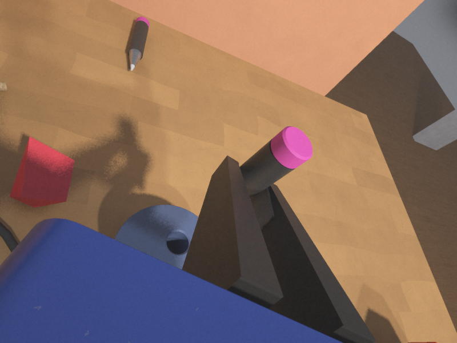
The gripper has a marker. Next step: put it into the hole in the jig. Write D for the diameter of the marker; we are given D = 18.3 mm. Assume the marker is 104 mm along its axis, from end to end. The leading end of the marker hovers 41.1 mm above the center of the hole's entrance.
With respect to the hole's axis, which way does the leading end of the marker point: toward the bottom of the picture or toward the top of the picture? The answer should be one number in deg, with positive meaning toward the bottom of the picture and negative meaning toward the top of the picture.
-1
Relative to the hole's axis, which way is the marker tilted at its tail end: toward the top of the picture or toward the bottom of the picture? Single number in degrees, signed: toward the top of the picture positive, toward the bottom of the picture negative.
-1
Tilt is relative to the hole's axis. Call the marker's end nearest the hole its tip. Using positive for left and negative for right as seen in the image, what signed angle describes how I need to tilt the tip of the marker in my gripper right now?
-3°
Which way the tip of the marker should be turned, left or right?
It should be turned to the right.
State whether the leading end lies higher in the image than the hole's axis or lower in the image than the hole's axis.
higher
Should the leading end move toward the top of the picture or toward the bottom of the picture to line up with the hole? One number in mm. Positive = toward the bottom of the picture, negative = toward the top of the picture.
+3.3
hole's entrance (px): (178, 242)
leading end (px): (198, 219)
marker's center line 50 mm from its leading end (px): (235, 190)
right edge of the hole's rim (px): (189, 244)
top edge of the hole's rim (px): (179, 231)
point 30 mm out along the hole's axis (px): (192, 229)
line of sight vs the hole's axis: 27°
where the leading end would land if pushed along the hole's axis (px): (178, 238)
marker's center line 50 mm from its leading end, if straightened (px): (231, 187)
